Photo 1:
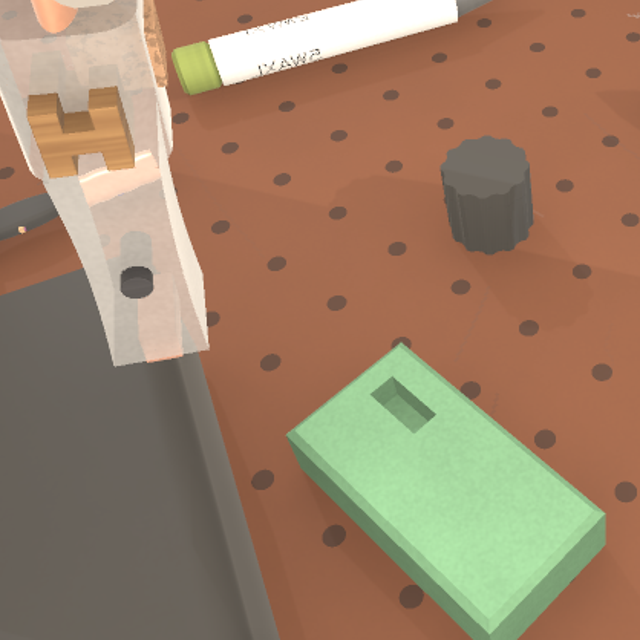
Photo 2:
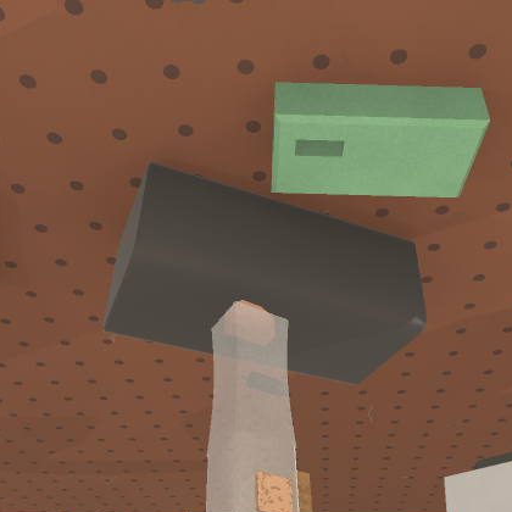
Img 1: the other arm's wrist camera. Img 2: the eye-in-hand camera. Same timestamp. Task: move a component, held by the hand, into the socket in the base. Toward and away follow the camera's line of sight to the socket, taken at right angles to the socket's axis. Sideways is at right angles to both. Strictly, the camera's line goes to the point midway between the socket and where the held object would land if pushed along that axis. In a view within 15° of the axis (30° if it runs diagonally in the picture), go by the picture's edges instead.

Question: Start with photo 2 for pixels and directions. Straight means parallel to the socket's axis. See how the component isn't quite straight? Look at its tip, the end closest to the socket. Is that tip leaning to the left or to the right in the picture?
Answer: Left

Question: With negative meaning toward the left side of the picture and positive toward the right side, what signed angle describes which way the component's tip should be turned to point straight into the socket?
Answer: +2.5°

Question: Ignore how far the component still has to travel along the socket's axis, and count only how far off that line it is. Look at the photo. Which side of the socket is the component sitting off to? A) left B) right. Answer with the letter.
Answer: A

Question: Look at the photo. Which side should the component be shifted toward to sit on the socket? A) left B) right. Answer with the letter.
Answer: B

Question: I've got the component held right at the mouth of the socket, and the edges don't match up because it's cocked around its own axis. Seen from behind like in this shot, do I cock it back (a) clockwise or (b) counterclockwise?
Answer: b

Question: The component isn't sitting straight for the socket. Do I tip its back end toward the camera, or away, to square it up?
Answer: Away

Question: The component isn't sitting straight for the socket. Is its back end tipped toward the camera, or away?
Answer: Toward

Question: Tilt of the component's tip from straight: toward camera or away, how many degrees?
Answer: Away, 6.4°

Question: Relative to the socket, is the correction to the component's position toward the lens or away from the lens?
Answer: Toward the lens

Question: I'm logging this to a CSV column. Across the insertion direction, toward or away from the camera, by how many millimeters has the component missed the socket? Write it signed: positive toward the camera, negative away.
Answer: -23.5
